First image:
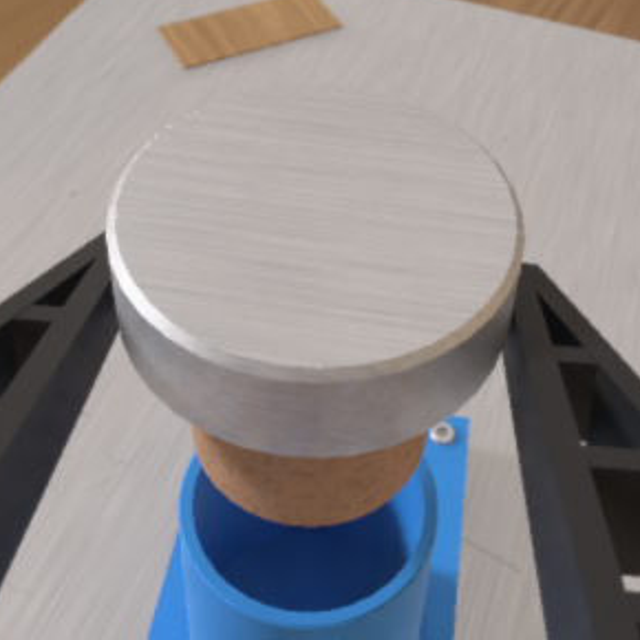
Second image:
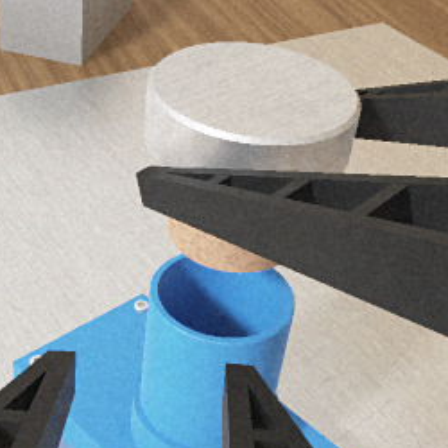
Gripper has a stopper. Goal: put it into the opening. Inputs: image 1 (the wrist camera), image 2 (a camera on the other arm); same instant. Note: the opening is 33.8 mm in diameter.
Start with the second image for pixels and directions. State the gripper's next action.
It's lined up and straight, so slide it straight in.
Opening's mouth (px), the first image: (308, 498)
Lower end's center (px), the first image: (310, 417)
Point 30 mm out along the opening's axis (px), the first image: (313, 369)
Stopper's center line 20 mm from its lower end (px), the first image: (313, 320)
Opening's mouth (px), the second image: (222, 292)
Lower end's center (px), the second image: (232, 231)
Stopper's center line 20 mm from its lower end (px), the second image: (242, 162)
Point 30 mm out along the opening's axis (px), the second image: (237, 196)
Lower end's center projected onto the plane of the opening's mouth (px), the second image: (222, 293)
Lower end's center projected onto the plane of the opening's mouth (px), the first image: (307, 499)

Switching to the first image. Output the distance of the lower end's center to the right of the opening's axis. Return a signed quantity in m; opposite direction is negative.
0.000

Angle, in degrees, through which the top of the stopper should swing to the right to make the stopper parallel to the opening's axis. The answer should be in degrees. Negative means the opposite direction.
0
